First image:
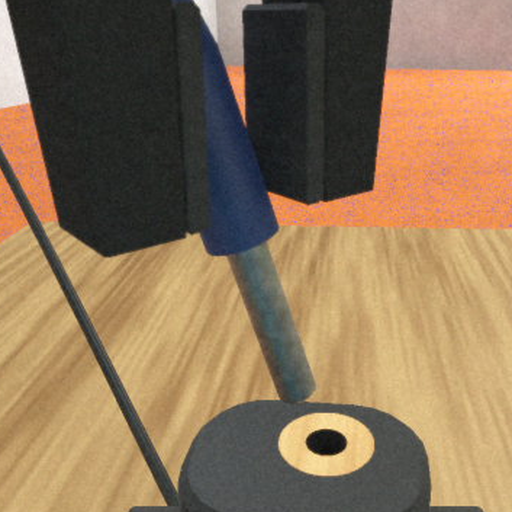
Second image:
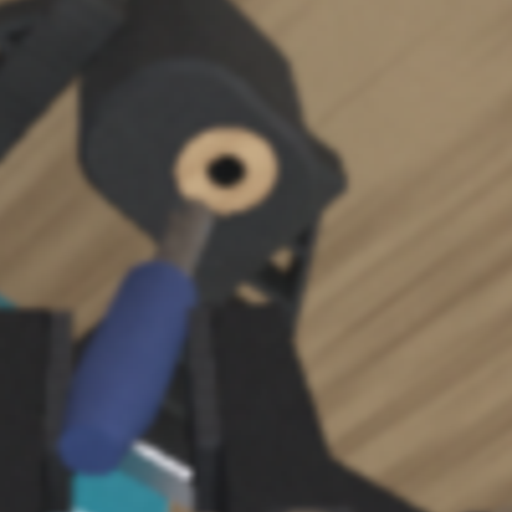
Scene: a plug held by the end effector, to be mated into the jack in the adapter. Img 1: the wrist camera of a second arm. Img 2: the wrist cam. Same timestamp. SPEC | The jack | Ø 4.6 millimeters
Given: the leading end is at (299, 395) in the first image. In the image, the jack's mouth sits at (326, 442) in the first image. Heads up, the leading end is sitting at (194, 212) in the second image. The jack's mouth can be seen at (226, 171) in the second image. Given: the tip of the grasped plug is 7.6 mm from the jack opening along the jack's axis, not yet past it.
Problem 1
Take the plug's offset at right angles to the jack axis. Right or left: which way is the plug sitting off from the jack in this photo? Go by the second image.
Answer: left
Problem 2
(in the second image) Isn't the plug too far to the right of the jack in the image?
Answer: No
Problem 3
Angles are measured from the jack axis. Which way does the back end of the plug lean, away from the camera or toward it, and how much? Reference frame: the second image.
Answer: Toward the camera, 11 degrees.
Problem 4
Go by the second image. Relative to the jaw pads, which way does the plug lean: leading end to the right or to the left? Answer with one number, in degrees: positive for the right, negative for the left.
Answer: 14
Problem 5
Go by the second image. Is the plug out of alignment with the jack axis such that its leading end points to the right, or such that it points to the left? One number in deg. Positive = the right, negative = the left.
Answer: 12
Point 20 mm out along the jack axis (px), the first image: (327, 273)
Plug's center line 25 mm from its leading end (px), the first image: (217, 168)
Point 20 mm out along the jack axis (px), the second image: (242, 288)
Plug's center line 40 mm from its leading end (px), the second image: (97, 434)
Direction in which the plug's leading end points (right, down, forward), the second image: [0.28, -0.52, 0.81]
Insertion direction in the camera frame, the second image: [0.03, -0.67, 0.75]
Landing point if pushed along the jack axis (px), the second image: (190, 171)
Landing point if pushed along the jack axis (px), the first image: (299, 457)
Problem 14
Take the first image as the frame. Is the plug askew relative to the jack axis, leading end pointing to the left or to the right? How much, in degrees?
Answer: Right, 17°
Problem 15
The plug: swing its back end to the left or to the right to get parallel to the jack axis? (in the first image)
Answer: Right
